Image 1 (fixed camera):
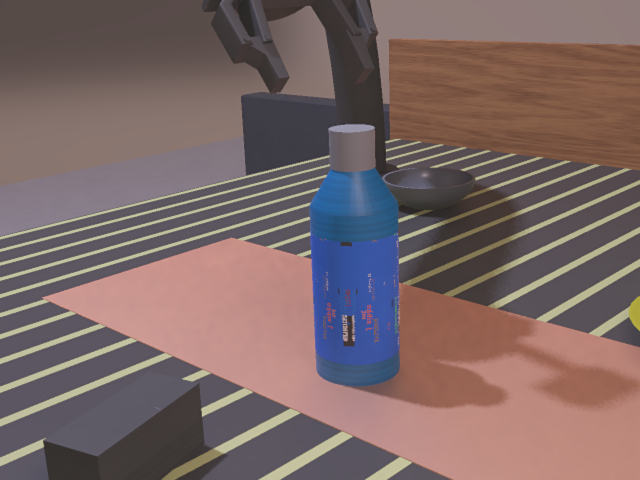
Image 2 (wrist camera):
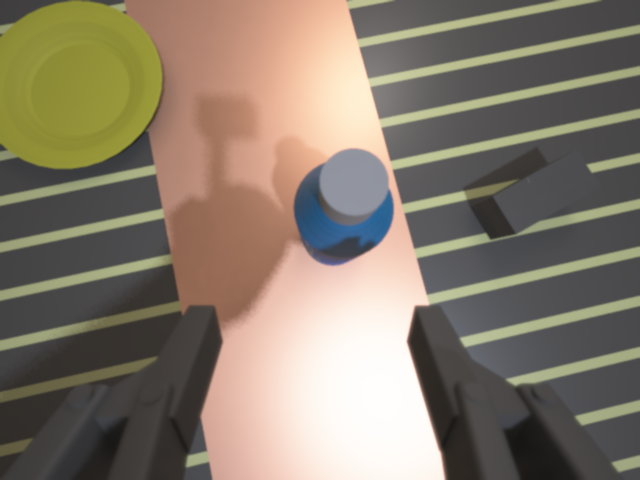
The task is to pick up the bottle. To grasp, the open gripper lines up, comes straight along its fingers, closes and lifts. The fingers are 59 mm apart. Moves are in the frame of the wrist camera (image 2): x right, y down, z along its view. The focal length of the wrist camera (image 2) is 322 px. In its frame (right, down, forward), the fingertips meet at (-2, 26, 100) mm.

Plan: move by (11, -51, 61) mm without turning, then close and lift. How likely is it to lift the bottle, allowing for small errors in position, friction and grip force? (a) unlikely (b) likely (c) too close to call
b

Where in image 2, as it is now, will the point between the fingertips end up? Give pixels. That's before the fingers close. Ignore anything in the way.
(339, 190)

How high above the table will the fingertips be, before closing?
129 mm
